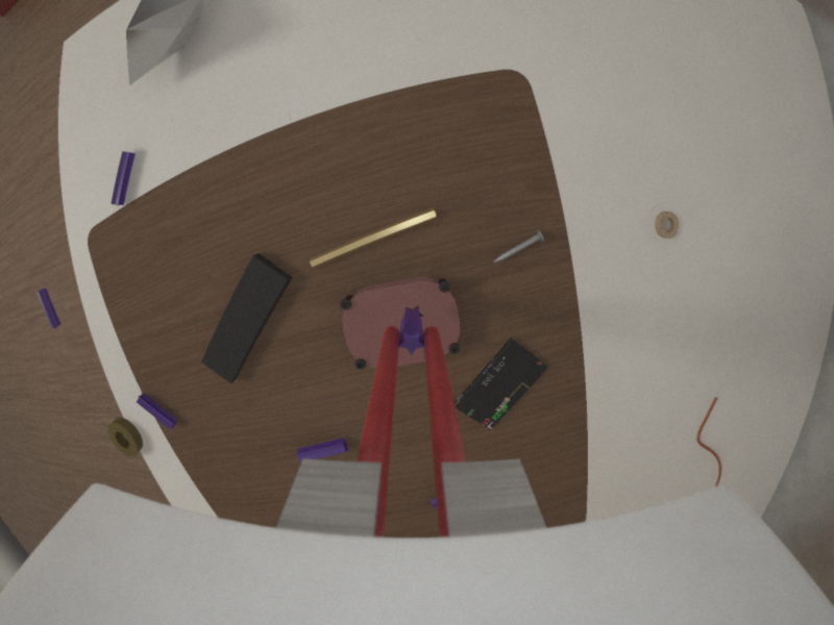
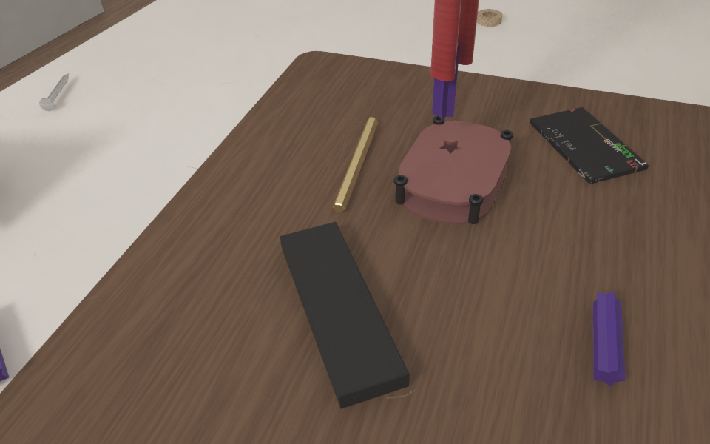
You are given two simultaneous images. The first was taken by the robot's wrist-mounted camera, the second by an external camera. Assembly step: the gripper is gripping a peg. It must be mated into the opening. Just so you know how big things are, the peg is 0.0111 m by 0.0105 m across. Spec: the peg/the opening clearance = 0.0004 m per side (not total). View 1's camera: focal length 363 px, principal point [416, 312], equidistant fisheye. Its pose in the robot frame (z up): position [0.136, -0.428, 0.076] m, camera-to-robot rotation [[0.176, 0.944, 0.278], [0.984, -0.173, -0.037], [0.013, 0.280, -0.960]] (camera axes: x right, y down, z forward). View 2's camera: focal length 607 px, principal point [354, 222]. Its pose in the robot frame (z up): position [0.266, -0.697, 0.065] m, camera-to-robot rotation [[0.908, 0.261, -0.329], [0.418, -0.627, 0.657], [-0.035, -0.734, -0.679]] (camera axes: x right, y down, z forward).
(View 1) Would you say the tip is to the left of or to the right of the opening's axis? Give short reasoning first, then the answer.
Tip at [411, 316], opening at [413, 314]
Gap along the axis ≈ 19.4 mm
Pushed straight in, it lands at [411, 306]
Its miss has a component of 2.1 px to the left
Scale that way ≈ 1.72 px/mm
Offset = 2.1 / 1.72 = 1.2 mm
Answer: left
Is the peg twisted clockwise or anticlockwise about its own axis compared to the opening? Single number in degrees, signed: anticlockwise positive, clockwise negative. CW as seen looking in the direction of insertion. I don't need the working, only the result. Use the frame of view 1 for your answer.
-11
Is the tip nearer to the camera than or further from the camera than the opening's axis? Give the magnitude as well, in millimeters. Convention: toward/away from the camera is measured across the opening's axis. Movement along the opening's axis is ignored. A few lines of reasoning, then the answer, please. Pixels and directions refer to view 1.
View 1: tip at [411, 316], opening at [413, 314]
View 2: tip at [443, 113], opening at [450, 146]
Let g be the gap along the axis, d the offset away from view 1's camera, and s the offset to the right in view 1
s ≈ -1.2 mm
In view 1 it looks 0.7 mm out along the axis: 0.29 g + 0.96 d + 0.01 s = 0.7
In view 2 it looks 16.4 mm out along the axis: 0.81 g - 0.25 d + 0.53 s = 16.4
Solving: g = 19.4 mm, d = -5.1 mm
Answer: 5.1 mm nearer
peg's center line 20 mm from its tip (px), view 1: [411, 328]
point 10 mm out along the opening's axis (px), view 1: [413, 319]
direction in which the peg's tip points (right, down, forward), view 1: [-0.01, -0.28, 0.96]
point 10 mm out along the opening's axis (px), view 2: [452, 130]
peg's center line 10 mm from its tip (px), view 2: [444, 96]
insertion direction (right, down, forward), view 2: [0.04, 0.73, 0.68]
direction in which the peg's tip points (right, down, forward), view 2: [0.03, 0.73, 0.68]
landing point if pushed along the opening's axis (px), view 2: [441, 144]
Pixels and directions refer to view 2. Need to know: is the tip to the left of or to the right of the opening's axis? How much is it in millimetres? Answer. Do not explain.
5.1 mm left
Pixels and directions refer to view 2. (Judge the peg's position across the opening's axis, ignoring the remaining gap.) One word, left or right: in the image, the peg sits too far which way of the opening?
left
